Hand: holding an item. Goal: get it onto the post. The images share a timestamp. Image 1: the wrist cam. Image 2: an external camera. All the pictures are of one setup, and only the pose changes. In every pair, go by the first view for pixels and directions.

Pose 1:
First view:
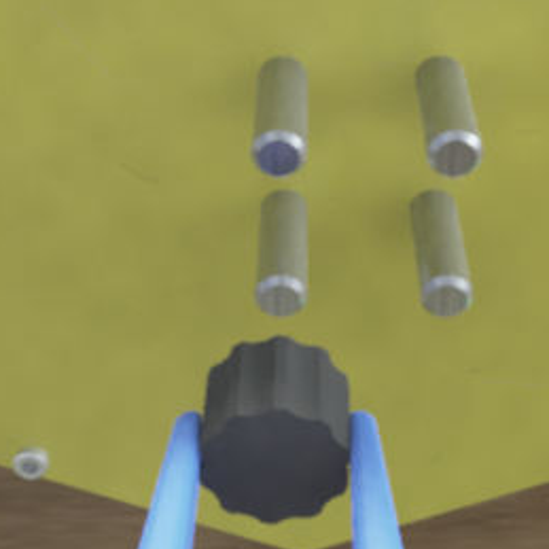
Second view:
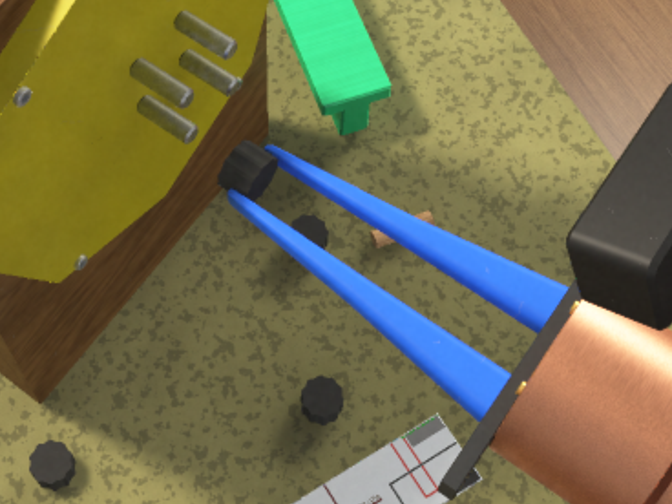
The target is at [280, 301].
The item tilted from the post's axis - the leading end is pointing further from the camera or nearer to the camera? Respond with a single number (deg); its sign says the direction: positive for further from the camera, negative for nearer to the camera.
0

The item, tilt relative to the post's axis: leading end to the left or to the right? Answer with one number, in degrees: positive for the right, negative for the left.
0

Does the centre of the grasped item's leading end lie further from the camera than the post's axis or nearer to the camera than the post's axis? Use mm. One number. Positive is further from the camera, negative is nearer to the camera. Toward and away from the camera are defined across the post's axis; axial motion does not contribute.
0
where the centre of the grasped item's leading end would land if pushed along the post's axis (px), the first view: [280, 301]
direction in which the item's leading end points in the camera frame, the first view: [0.00, -0.40, 0.91]
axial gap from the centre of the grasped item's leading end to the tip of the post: 19 mm

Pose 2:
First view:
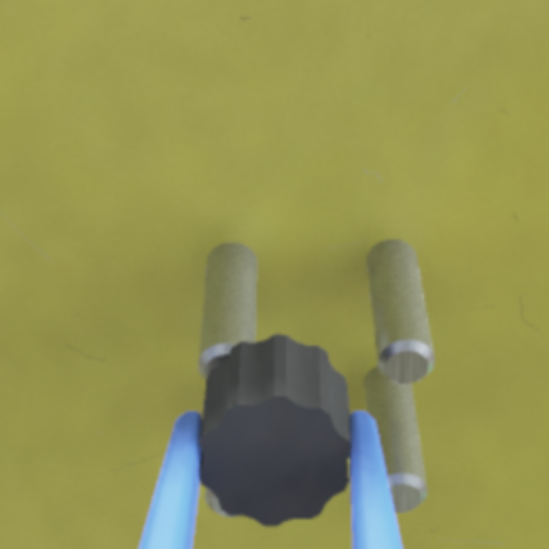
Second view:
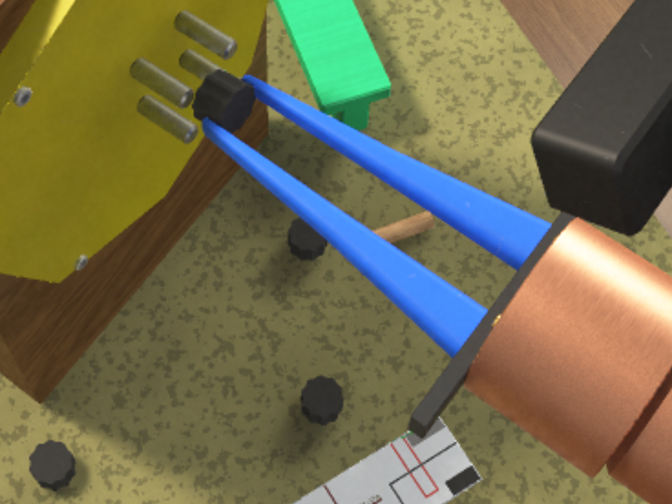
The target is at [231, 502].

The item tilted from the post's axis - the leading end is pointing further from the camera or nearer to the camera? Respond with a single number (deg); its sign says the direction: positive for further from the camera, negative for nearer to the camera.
8

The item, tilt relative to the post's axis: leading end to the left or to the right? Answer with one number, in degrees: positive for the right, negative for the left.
1

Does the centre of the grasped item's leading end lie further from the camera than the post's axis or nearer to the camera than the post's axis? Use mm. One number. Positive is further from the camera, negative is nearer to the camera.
-25
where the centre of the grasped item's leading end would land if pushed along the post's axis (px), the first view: [275, 375]
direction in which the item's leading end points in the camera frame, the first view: [-0.02, -0.29, 0.96]
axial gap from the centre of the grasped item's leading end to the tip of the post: 4 mm

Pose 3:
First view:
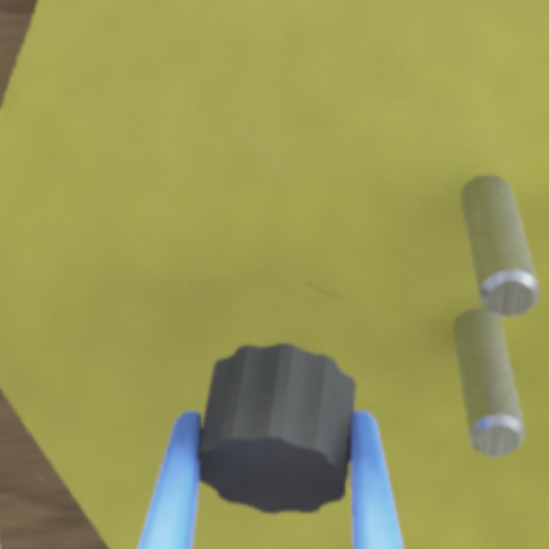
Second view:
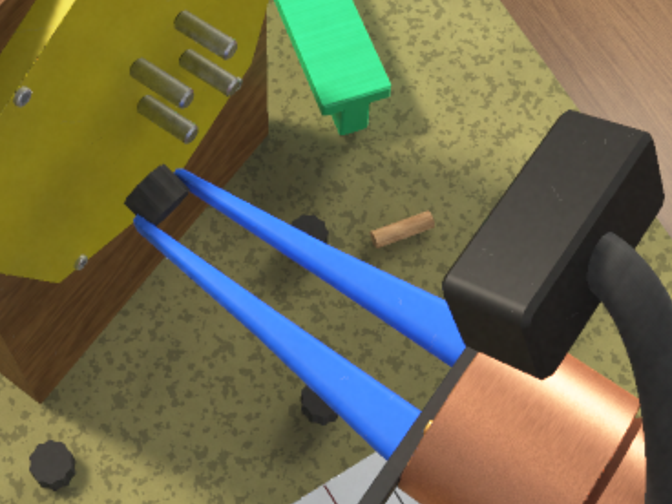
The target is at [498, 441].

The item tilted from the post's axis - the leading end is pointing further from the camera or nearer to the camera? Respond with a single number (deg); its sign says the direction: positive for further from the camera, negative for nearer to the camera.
-15

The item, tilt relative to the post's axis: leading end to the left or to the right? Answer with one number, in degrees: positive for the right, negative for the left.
8

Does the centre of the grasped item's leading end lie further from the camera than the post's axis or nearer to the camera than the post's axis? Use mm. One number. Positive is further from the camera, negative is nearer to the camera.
-17
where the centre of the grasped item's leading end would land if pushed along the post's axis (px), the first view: [284, 367]
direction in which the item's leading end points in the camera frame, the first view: [0.11, -0.63, 0.77]
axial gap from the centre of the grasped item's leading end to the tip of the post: 3 mm

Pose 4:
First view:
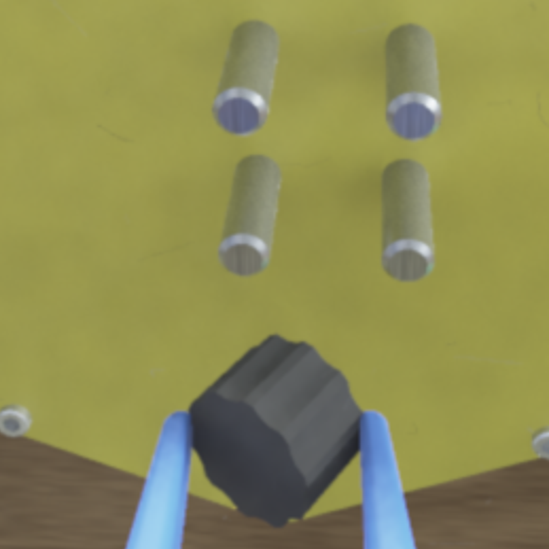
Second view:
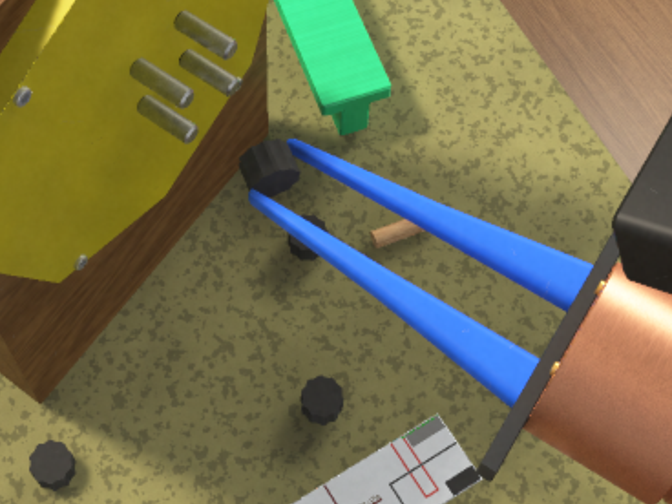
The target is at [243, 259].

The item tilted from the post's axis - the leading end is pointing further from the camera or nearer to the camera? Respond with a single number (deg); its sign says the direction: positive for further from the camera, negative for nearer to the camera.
-5

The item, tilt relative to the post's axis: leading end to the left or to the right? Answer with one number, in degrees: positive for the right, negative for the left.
32

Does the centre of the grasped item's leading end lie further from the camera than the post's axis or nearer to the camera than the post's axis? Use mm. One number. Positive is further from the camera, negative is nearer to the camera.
3
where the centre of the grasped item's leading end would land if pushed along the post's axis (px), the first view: [313, 285]
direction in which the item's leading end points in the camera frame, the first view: [0.58, -0.33, 0.74]
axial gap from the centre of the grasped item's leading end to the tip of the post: 24 mm

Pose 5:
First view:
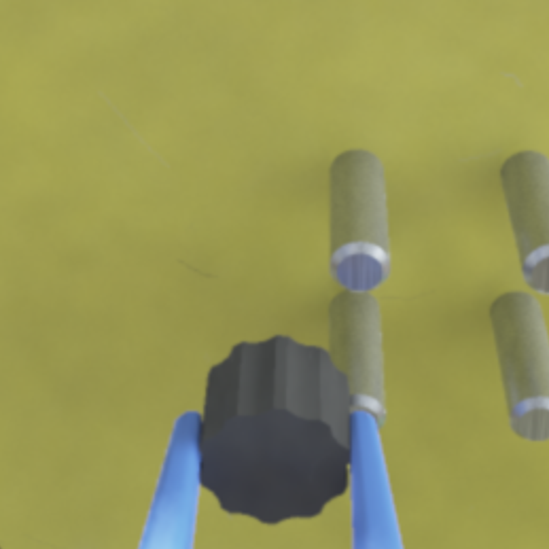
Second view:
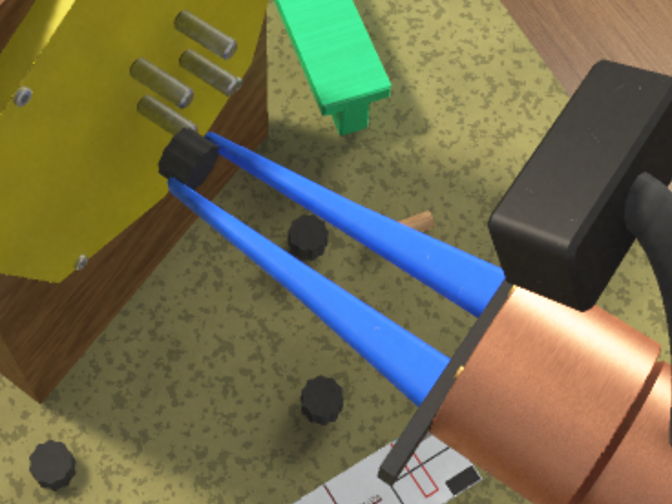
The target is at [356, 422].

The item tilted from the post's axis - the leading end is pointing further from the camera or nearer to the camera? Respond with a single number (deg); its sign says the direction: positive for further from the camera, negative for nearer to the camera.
-1

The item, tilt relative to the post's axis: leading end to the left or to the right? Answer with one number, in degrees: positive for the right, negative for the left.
-1

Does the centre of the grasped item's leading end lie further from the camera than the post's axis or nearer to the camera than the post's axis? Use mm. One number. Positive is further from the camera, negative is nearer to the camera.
-6
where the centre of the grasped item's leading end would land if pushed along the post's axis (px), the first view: [277, 390]
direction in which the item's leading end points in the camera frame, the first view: [0.00, -0.40, 0.91]
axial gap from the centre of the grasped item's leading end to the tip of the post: 0 mm
